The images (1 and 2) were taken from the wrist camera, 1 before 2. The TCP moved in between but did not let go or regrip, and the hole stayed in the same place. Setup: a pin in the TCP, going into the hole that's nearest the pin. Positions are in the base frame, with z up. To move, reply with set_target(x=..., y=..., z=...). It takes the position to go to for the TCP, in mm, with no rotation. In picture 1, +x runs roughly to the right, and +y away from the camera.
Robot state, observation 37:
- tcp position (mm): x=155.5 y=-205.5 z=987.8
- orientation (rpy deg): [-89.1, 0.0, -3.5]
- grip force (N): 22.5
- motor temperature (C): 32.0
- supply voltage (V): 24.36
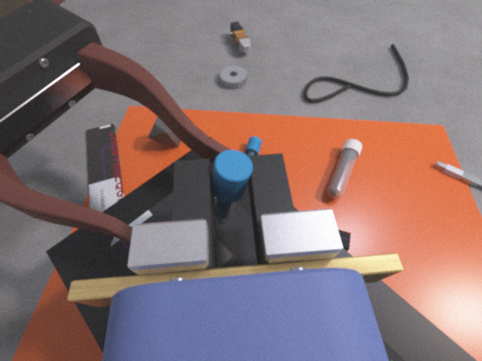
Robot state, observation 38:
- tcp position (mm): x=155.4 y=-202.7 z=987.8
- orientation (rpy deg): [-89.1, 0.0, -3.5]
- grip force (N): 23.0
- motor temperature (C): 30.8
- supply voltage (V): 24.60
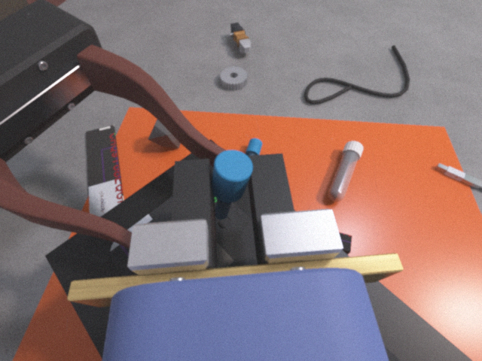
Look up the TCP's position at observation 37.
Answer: x=155.5 y=-205.5 z=987.8

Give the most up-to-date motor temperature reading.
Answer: 30.8 C
